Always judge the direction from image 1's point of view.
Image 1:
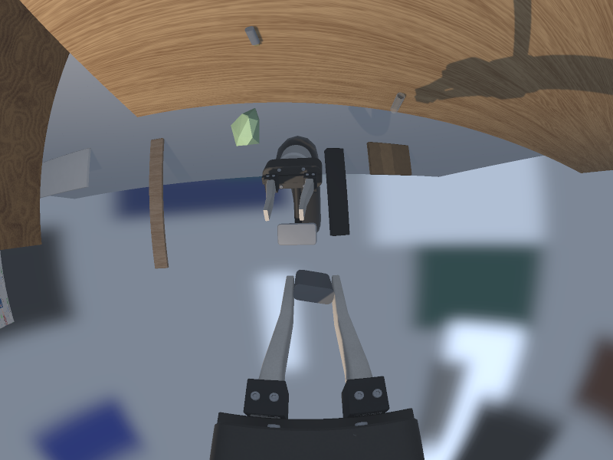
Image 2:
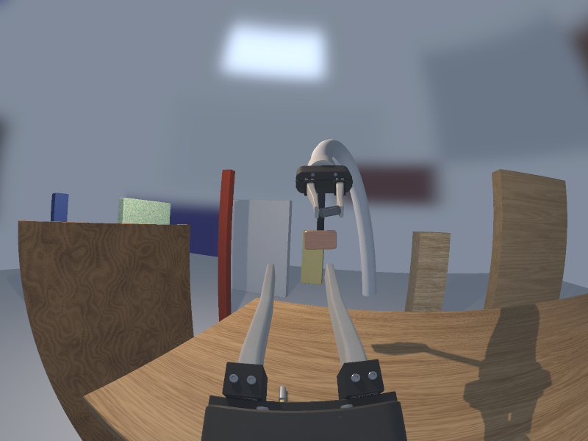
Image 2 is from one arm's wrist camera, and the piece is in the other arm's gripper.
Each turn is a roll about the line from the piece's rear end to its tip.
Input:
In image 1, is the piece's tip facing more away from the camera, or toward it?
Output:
away
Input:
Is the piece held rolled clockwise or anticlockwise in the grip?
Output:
clockwise
